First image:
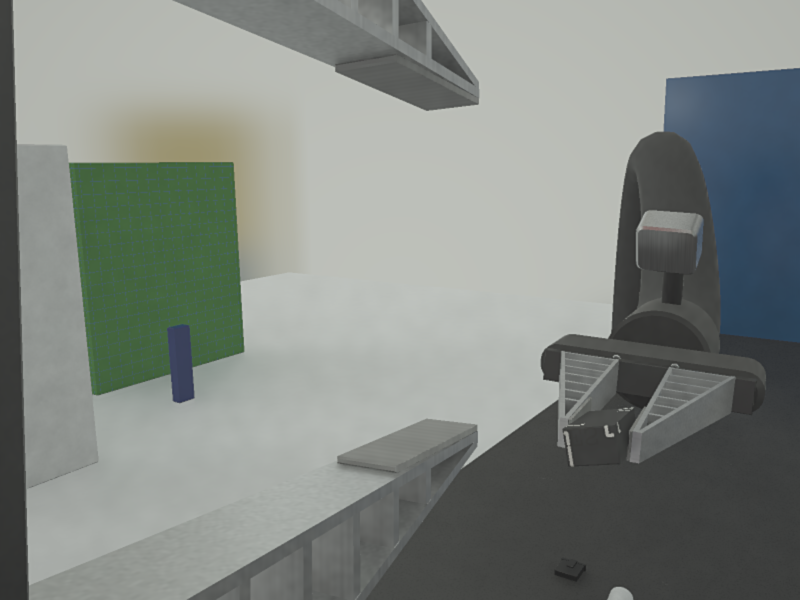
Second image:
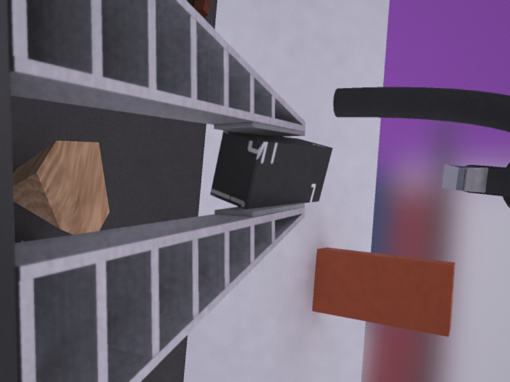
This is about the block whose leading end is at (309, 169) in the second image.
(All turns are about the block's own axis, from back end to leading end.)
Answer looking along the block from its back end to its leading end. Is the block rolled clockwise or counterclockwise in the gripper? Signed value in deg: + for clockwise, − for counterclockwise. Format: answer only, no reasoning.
16
